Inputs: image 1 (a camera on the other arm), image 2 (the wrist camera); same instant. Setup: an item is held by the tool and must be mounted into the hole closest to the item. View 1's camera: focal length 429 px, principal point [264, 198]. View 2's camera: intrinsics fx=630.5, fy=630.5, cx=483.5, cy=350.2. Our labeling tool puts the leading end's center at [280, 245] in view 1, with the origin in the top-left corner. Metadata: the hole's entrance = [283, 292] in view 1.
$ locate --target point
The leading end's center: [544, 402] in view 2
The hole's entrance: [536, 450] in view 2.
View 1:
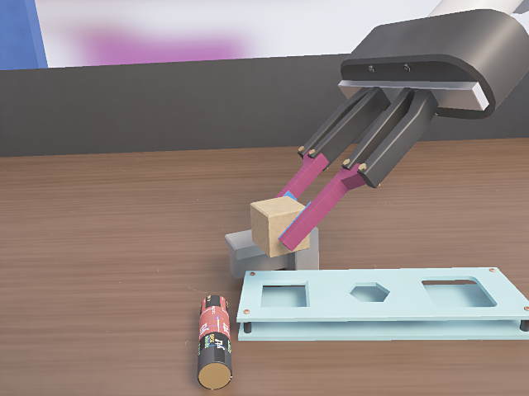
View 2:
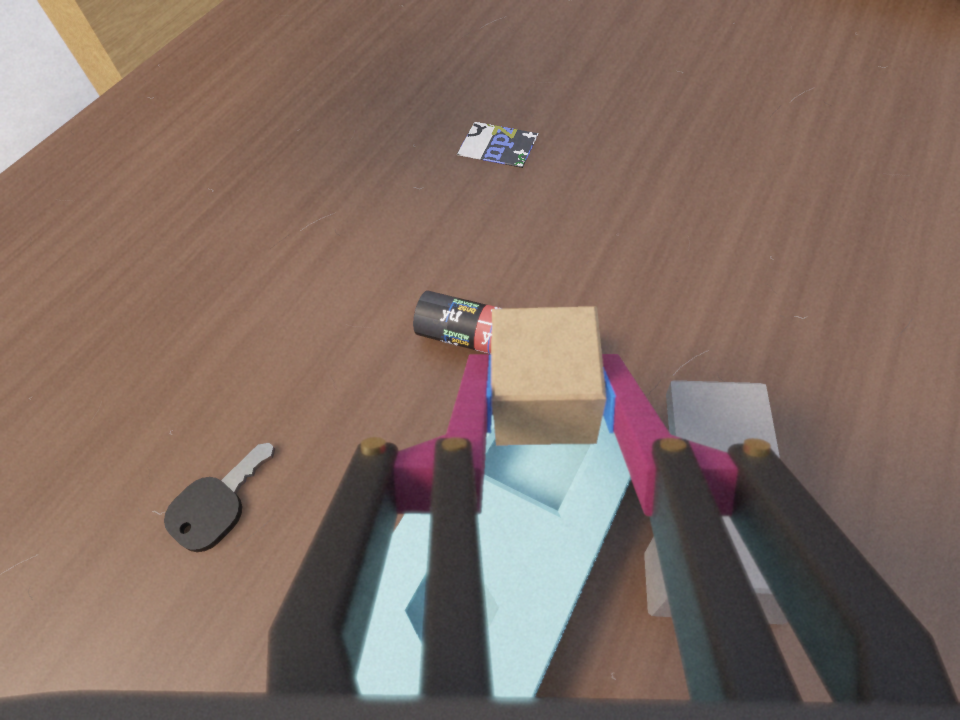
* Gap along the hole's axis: 34 mm
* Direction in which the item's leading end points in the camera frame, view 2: [0.06, 0.54, 0.84]
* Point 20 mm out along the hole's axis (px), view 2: [537, 423]
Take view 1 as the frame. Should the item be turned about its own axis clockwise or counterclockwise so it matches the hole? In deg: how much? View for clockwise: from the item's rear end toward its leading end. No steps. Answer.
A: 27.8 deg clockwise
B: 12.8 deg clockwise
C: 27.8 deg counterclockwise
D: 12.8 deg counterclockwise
A
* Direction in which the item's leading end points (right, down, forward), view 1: [0.05, 0.94, 0.33]
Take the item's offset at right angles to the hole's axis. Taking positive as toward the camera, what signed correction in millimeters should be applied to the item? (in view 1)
+2 mm
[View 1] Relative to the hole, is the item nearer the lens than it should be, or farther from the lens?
Farther
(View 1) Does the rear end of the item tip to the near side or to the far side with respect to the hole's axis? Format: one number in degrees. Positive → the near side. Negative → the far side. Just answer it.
0.0
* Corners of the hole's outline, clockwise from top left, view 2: [517, 397], [596, 432], [558, 509], [475, 468]
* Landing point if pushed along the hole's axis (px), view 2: [542, 450]
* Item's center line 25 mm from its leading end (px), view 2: [546, 355]
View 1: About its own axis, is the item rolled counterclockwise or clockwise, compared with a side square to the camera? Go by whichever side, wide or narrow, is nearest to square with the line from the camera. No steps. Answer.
Counterclockwise
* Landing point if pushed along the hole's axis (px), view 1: [282, 291]
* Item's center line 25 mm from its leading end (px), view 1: [278, 208]
